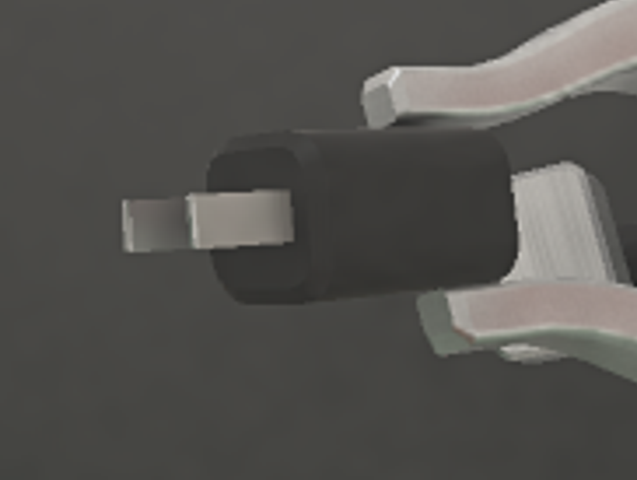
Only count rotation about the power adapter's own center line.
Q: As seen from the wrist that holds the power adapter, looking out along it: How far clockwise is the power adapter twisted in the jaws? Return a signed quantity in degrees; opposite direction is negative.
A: -13
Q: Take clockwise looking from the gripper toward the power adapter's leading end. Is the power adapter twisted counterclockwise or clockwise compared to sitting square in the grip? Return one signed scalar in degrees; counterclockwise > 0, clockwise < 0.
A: 13
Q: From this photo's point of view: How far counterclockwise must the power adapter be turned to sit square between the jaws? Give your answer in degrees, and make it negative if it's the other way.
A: 13
